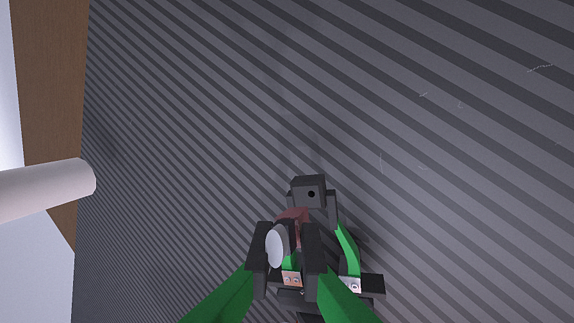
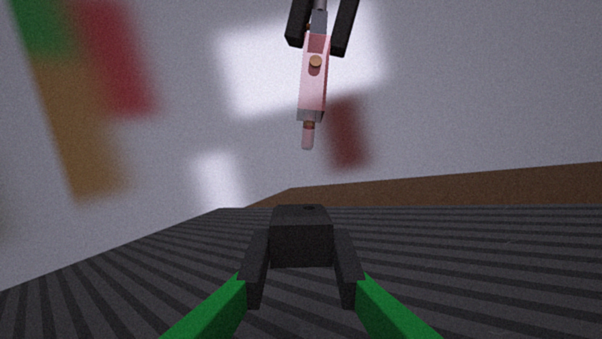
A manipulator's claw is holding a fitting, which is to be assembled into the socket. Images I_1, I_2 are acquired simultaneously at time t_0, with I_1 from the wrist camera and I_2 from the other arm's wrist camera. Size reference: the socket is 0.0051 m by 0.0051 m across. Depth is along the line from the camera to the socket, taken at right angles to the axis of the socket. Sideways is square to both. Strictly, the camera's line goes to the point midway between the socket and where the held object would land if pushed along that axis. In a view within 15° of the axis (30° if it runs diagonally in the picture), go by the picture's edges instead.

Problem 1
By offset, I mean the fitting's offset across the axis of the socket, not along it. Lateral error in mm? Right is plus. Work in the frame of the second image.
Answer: -0.9 mm

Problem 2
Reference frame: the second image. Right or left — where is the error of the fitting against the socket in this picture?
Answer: Left

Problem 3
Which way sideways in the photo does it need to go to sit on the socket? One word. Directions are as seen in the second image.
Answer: right

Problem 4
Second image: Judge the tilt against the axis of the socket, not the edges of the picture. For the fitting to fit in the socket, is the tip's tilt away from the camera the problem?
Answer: No

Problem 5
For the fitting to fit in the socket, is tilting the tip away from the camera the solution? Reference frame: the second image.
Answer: Yes

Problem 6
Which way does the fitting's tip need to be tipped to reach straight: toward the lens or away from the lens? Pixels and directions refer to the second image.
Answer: Away from the lens, by 18°.

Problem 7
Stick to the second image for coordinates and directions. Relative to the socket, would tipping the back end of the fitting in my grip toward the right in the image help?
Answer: No

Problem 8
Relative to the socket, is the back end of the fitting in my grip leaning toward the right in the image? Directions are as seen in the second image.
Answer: Yes

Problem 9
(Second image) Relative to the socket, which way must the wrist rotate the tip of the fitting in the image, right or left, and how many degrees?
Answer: Right, 5 degrees

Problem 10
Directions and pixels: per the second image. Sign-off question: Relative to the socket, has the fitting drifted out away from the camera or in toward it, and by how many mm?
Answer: In toward the camera, 3.1 mm

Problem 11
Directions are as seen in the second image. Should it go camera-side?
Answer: No.
